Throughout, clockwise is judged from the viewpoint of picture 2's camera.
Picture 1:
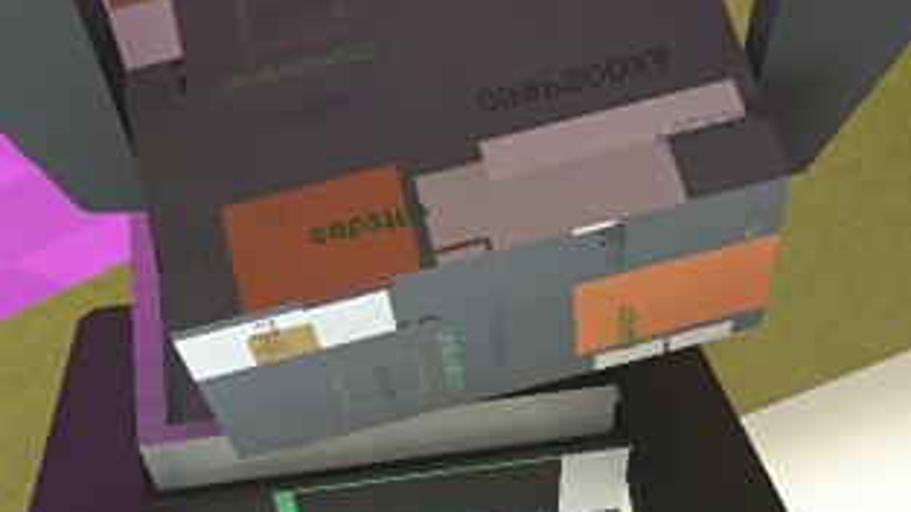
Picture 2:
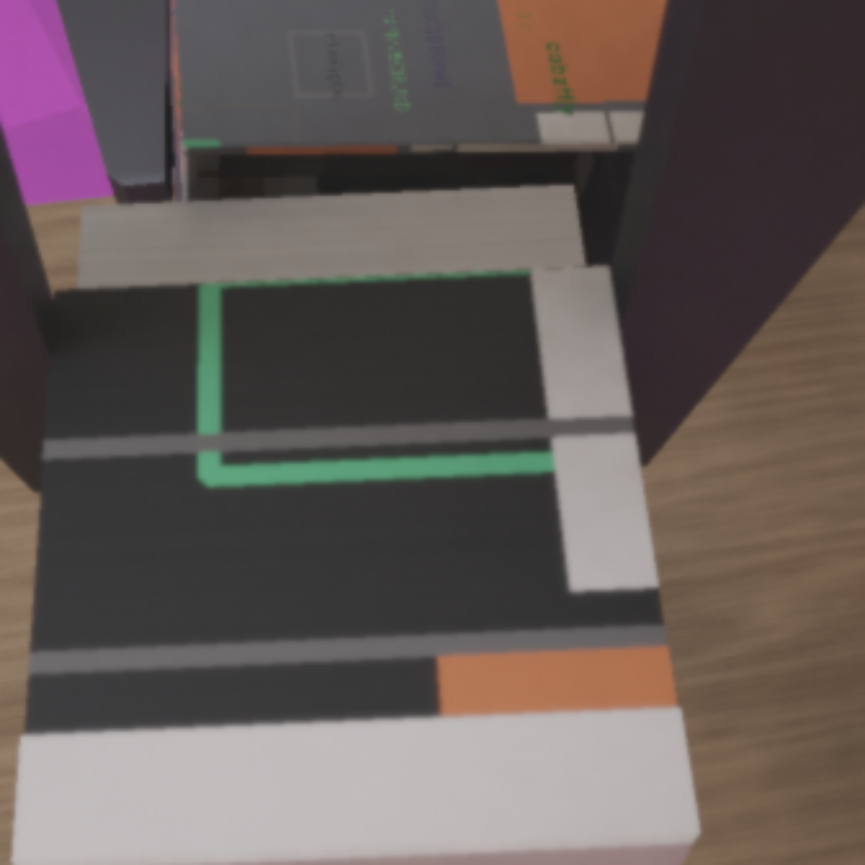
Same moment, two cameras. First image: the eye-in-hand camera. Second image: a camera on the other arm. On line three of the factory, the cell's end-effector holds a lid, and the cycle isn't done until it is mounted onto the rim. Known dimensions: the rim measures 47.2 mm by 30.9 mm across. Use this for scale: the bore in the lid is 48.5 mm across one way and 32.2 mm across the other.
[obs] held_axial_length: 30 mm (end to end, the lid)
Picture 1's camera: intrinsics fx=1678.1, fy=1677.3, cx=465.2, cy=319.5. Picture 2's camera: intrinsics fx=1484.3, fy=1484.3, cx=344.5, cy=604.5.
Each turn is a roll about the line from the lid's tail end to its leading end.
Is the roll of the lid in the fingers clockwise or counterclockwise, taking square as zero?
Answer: Clockwise
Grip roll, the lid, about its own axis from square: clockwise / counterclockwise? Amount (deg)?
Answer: Clockwise, 11°
